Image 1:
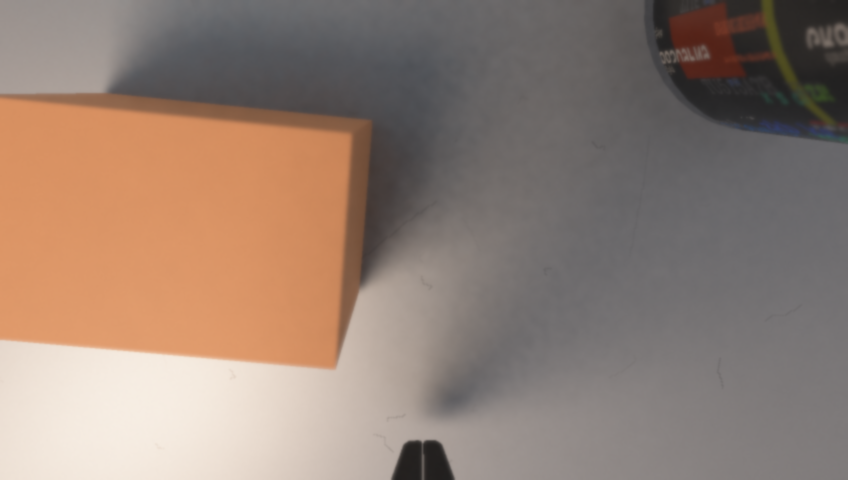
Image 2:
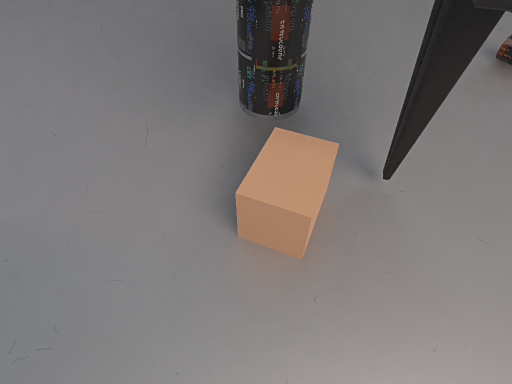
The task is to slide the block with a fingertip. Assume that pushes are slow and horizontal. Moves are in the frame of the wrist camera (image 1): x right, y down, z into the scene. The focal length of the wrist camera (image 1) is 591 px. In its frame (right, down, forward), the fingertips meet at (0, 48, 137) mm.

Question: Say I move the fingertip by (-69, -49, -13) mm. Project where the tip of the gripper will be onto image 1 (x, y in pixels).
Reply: (95, 235)

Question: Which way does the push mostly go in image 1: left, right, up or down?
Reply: left

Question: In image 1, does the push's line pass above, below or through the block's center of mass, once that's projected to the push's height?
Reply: Below it

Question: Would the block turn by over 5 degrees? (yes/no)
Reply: yes
